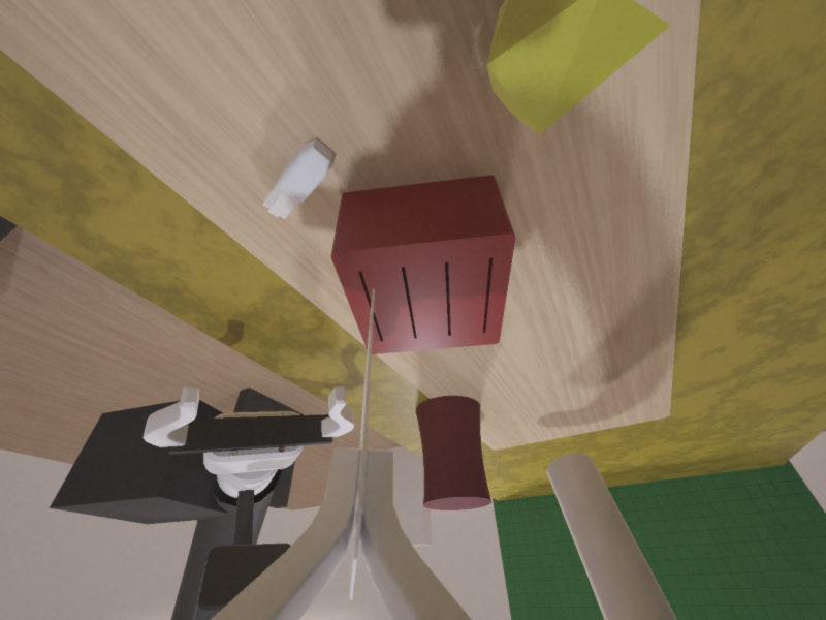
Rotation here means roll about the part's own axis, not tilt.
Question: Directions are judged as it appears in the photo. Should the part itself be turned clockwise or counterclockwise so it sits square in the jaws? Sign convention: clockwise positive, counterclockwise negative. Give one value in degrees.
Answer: 0
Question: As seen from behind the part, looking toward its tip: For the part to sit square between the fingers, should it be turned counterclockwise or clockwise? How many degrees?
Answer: 0°
